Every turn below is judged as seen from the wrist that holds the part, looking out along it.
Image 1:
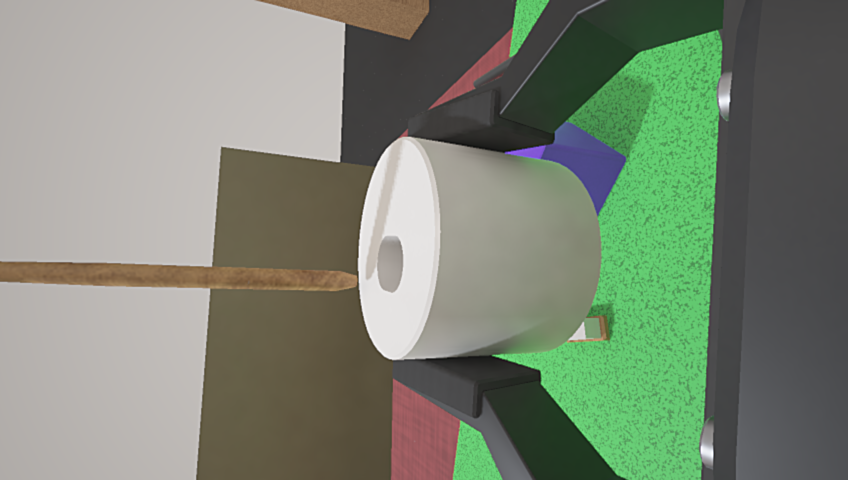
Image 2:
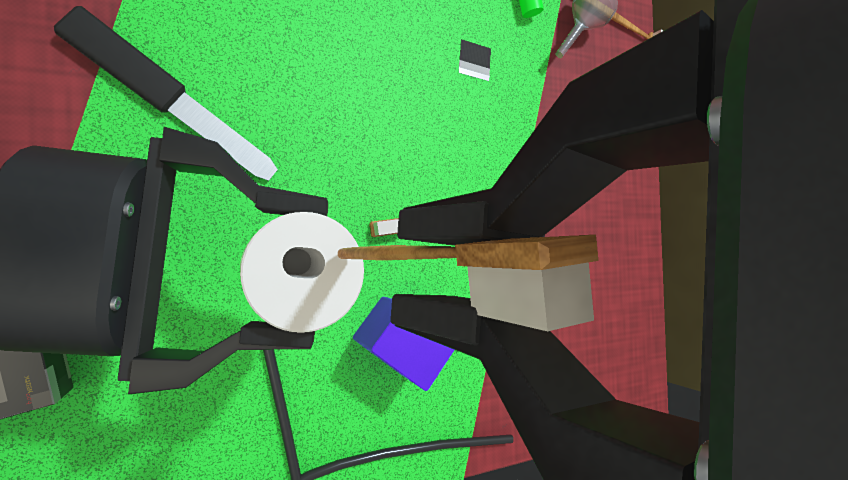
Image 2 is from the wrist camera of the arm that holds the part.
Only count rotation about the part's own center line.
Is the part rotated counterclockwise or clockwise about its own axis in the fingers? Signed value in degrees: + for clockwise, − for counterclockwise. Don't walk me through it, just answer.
-11
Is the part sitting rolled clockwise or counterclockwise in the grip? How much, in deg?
Counterclockwise, 11°
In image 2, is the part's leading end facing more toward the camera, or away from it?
Away
